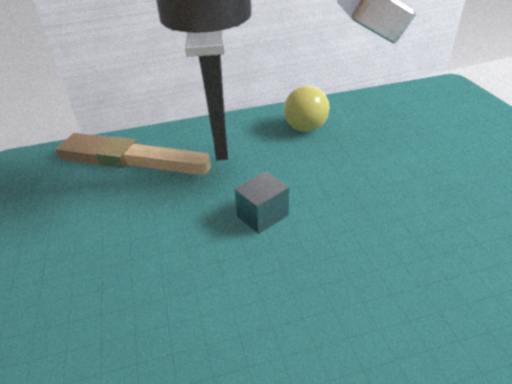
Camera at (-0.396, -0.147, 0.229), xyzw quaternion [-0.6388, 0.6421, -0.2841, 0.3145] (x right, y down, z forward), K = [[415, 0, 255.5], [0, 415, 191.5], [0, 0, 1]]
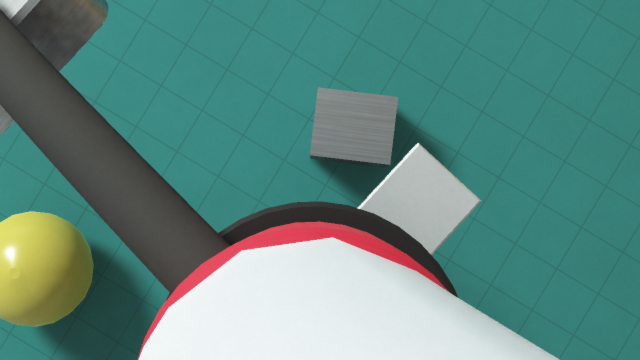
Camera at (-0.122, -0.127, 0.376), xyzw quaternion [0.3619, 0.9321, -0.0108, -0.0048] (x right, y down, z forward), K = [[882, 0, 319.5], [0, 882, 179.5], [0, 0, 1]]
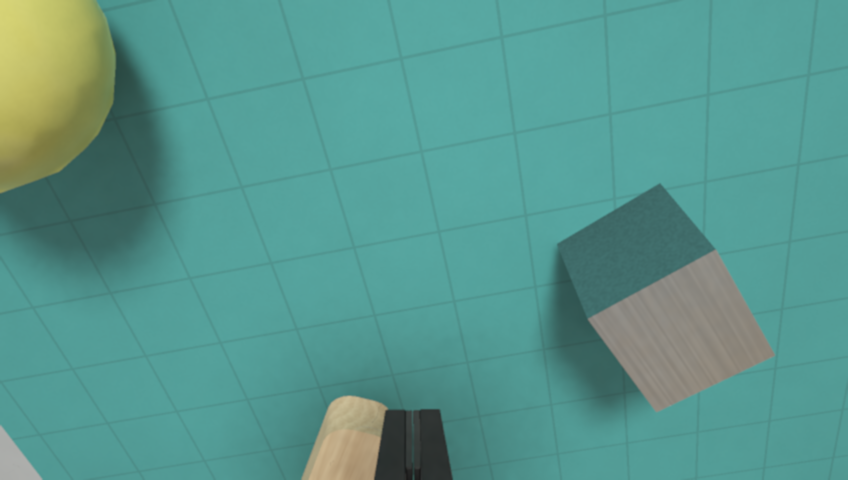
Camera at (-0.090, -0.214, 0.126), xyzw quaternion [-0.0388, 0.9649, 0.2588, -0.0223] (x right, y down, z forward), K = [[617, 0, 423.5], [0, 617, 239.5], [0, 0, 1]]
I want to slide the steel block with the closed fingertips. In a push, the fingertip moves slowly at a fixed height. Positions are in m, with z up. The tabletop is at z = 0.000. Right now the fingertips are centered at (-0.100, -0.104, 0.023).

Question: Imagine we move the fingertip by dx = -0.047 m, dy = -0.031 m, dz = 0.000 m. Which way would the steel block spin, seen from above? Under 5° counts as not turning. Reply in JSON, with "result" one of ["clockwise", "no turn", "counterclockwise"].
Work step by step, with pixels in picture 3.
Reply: The push goes from (412, 425) to (640, 333).
In picture 3, it goes mostly right.
The center of mass is at (658, 295). Projected to the push's height, it's at (672, 318).
The push's line passes through the center of mass.
Pushing right, through the center of mass, slides it with almost no turn.
Answer: {"result": "no turn"}

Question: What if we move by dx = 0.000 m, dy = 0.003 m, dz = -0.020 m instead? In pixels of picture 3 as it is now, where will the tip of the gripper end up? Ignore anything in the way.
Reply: (411, 378)
